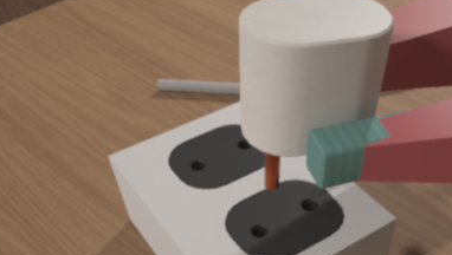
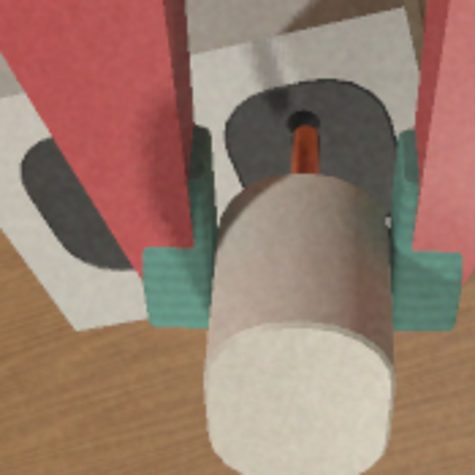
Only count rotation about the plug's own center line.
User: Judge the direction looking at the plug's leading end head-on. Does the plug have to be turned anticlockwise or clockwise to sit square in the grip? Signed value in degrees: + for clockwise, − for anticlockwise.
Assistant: 0.0
